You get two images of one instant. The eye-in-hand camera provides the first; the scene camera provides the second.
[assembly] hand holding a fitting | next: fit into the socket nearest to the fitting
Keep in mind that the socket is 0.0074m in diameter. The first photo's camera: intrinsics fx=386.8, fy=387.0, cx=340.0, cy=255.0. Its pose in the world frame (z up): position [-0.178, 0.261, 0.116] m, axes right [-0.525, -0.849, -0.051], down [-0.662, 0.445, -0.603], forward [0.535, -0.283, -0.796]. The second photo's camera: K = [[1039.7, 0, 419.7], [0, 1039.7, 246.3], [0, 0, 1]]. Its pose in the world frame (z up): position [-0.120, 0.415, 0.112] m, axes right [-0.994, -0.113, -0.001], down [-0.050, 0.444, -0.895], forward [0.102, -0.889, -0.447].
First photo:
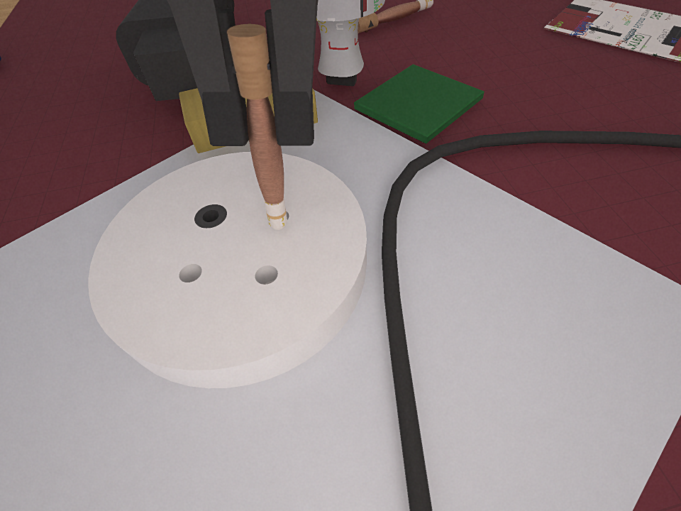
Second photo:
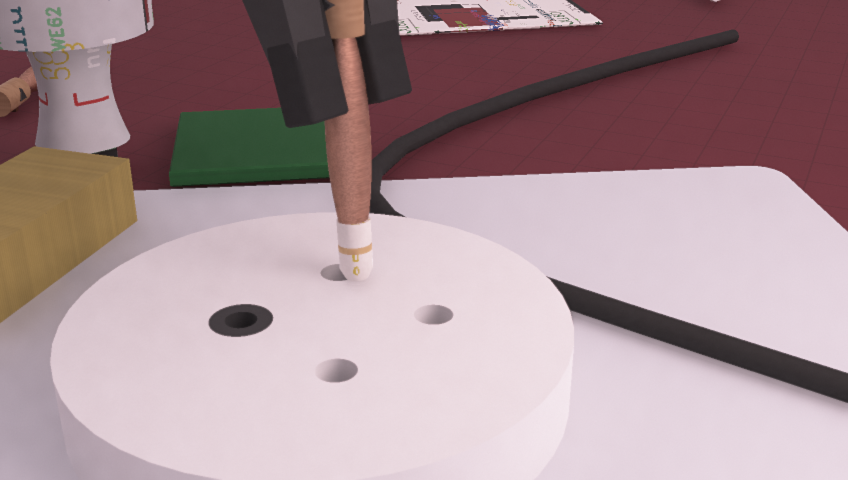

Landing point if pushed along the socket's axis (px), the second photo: [357, 278]
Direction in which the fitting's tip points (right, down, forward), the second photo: [0.04, 0.93, 0.36]
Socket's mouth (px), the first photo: [278, 216]
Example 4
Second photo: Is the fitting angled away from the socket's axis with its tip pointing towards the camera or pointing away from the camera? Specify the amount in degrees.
Towards, 5°
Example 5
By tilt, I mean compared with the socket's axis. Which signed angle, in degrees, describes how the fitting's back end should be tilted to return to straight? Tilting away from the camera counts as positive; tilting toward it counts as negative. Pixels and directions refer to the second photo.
-5°
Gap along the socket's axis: 0 mm
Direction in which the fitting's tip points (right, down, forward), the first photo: [0.00, 0.67, 0.74]
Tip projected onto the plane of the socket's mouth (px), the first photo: [278, 226]
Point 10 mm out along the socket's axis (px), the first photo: [273, 196]
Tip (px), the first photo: [278, 225]
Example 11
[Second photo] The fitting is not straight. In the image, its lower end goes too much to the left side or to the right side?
right
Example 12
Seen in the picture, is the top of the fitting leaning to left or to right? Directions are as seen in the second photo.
left
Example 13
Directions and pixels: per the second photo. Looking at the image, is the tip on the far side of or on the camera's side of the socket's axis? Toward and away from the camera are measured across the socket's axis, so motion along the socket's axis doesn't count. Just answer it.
Camera's side
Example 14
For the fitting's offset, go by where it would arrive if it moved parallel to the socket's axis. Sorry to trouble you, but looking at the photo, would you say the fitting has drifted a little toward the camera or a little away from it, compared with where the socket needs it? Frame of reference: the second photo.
toward
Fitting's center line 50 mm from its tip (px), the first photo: [254, 82]
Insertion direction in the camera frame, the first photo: [0.05, 0.60, 0.80]
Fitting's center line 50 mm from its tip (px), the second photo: [340, 21]
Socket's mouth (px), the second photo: [339, 272]
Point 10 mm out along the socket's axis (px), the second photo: [337, 227]
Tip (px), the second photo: [357, 276]
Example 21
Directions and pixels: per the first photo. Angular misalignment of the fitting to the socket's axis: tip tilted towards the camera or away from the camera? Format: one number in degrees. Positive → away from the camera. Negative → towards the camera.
-4
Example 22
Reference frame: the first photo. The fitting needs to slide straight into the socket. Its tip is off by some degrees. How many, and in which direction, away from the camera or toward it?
4 degrees, toward the camera.
